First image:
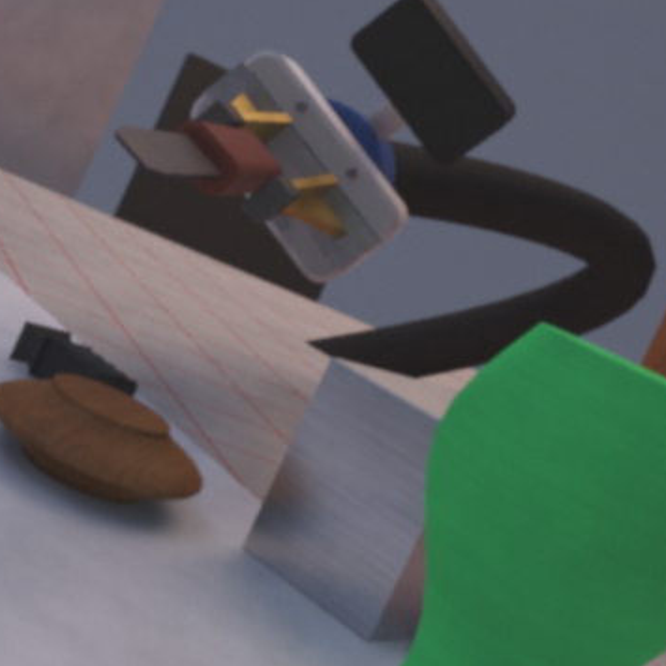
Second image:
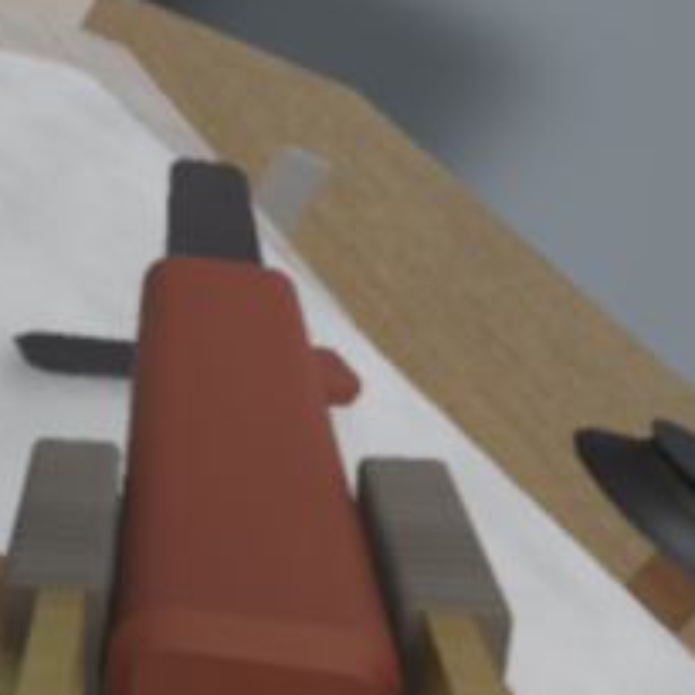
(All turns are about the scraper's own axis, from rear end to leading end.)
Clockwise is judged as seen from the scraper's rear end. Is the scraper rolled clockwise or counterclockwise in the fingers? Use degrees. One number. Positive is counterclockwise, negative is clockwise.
-5
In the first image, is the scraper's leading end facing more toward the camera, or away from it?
toward
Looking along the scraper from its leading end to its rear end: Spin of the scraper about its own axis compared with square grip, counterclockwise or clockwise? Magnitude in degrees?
5 deg counterclockwise
